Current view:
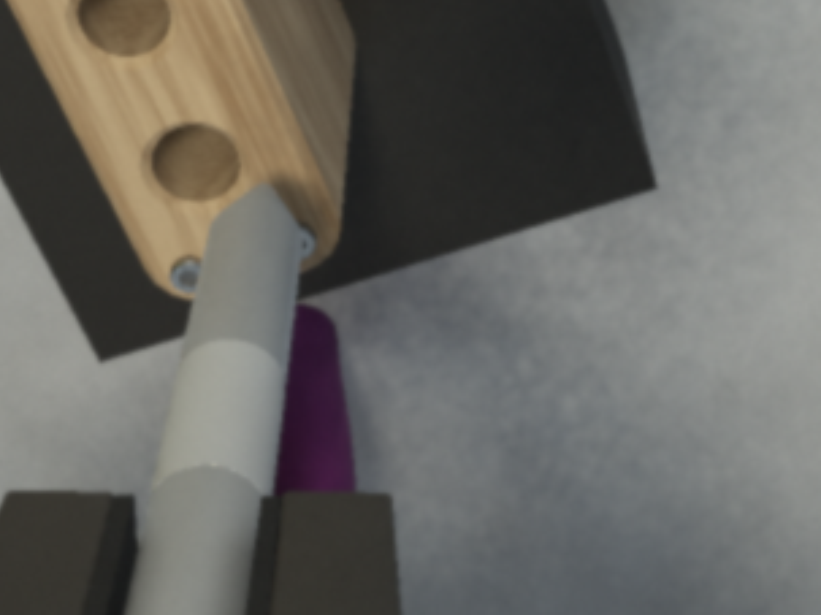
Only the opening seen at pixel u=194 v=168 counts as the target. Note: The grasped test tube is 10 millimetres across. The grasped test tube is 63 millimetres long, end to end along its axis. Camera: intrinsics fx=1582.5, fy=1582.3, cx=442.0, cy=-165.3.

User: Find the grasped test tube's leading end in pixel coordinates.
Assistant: [263, 192]
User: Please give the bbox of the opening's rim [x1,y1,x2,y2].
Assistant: [149, 129, 239, 207]
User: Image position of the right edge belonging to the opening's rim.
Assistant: [238, 177]
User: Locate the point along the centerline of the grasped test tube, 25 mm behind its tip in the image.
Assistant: [238, 339]
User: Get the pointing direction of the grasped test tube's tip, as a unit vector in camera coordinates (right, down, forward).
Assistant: [-0.01, -0.35, 0.94]
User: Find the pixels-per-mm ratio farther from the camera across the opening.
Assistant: 7.3
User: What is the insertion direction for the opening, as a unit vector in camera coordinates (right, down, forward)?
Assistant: [-0.01, -0.35, 0.94]
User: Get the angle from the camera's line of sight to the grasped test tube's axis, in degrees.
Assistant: 34
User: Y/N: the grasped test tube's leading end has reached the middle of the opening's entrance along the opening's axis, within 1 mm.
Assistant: No
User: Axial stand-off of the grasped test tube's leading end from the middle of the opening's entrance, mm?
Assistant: 10.8 mm
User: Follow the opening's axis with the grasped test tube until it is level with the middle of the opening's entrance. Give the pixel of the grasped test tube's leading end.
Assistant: [272, 141]
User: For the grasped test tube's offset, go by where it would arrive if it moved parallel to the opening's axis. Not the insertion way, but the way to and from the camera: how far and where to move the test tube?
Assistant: 5.6 mm farther from the camera
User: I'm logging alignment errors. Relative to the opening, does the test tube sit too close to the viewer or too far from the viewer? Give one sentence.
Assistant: It sits too close to the viewer.
